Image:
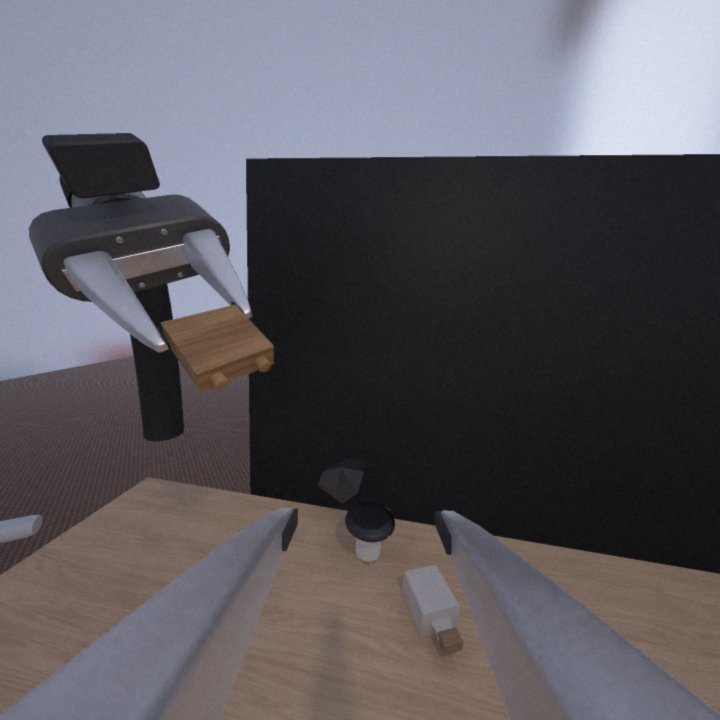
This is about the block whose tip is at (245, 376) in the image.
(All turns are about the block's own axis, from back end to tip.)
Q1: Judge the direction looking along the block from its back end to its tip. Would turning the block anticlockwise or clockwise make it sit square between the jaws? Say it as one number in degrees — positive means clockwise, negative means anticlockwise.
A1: +7
